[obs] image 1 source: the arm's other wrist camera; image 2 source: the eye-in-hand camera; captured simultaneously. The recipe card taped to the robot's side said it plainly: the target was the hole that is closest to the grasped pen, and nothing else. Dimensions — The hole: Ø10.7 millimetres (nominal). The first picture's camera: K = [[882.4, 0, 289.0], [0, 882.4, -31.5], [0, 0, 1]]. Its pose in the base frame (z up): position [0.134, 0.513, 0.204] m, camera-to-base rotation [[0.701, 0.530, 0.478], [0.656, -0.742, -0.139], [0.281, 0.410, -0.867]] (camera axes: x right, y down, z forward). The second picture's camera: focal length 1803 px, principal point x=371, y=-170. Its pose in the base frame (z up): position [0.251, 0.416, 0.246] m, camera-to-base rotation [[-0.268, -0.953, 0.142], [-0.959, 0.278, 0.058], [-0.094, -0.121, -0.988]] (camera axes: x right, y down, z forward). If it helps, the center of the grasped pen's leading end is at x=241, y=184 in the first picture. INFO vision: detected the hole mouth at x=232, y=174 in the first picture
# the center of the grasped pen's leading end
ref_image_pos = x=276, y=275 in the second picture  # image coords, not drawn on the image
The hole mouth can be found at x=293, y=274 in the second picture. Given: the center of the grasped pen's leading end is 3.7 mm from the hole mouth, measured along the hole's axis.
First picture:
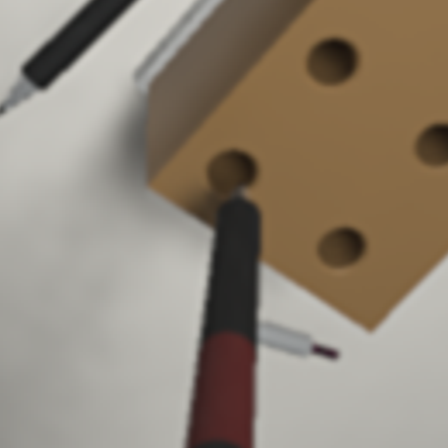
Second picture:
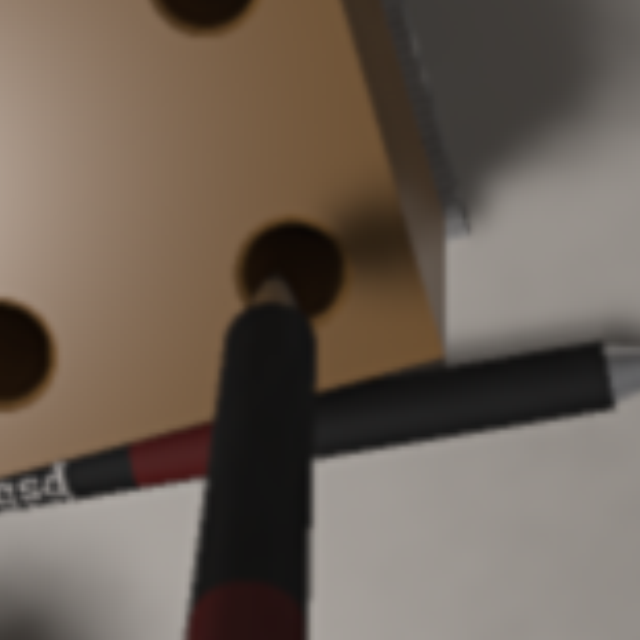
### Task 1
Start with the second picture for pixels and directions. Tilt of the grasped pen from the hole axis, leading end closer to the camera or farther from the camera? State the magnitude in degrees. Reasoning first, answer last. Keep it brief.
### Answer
If it were straight, the grasped pen would be seen about 18° from end-on
It's seen about 26° from end-on
Its rear end leans 26 - 18 = 8° farther from the camera, so its leading end points closer to the camera
Answer: closer, 8°

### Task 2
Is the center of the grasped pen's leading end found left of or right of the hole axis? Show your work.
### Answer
Leading end at x=276, y=275, hole at x=293, y=274
Gap along the axis ≈ 3.7 mm
Pushed straight in, it lands at x=279, y=264
Its miss has a component of 15.6 px left
Scale that way ≈ 9.73 px/mm
Offset = 15.6 / 9.73 = 1.6 mm
Answer: left

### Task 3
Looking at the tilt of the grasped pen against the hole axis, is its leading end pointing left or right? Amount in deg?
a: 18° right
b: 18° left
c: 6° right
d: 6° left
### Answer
d

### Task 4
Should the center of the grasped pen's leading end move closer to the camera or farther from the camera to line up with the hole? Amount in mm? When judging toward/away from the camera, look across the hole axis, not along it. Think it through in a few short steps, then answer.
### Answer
The second picture: leading end at x=276, y=275, hole at x=293, y=274
The first picture: leading end at x=241, y=184, hole at x=232, y=174
Let g be the gap along the axis, d the offset away from the second picture's camera, and s the offset to the right in the second picture
s ≈ -1.6 mm
In the second picture it looks 0.6 mm out along the axis: 0.3 g + 0.95 d + 0.01 s = 0.6
In the first picture it looks 2.2 mm out along the axis: 0.52 g - 0.84 d + 0.12 s = 2.2
Solving: g = 3.7 mm, d = -0.5 mm
Answer: farther, 0.5 mm
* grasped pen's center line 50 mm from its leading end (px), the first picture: x=229, y=333
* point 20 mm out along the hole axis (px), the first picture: x=241, y=230
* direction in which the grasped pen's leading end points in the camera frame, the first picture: [-0.01, -0.21, 0.98]
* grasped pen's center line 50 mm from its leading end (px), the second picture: x=251, y=582
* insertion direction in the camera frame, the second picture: [0.04, -0.06, 1.00]
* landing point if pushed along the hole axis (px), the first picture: x=240, y=174
